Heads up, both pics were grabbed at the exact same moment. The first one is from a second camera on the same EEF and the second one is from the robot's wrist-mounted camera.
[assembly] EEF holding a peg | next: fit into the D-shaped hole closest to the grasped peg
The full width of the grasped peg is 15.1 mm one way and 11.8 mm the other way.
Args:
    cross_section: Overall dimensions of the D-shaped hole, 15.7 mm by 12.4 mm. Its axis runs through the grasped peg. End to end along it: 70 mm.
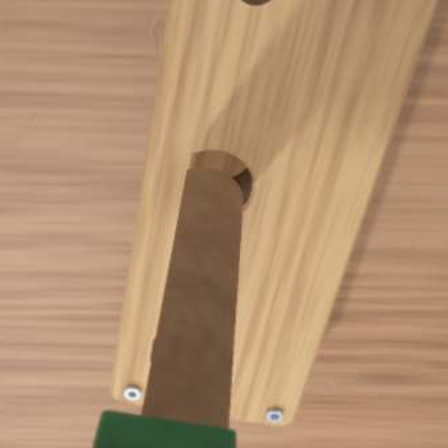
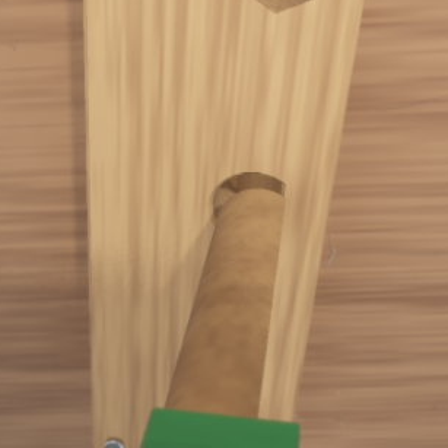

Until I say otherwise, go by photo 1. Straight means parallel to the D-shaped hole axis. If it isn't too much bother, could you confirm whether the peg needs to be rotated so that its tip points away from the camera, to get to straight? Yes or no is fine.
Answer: Yes

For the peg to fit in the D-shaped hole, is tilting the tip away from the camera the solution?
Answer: Yes

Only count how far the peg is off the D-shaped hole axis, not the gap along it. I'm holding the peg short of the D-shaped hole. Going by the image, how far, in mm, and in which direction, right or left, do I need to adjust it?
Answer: 1 mm, right

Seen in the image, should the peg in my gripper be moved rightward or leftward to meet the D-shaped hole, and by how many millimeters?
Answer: Rightward, 1 mm

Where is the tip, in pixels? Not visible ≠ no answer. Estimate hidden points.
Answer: (204, 198)

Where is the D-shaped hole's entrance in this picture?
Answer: (213, 185)

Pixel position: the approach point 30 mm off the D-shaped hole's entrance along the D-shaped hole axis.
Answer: (200, 288)

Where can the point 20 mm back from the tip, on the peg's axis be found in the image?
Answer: (193, 273)

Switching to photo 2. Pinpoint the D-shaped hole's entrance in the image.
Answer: (253, 210)

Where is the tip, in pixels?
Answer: (258, 224)

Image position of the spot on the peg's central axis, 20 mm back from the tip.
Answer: (246, 293)

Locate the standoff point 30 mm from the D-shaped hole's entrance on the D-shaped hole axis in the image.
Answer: (232, 329)

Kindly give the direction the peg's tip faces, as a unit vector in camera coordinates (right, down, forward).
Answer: [0.01, -0.39, 0.92]

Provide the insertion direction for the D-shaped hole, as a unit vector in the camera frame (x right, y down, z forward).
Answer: [0.02, -0.47, 0.88]

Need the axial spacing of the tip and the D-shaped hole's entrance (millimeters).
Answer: 4 mm

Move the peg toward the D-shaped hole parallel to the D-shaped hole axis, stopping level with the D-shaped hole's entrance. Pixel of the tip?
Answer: (261, 209)

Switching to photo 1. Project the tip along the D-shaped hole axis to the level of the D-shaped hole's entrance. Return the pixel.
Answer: (206, 186)
